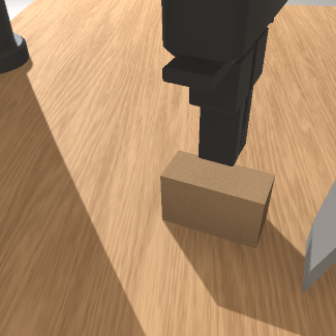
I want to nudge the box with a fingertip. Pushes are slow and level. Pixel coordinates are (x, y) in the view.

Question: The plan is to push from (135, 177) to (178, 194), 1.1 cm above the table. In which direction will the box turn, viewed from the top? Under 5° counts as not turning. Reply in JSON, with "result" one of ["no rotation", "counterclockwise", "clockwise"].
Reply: {"result": "no rotation"}
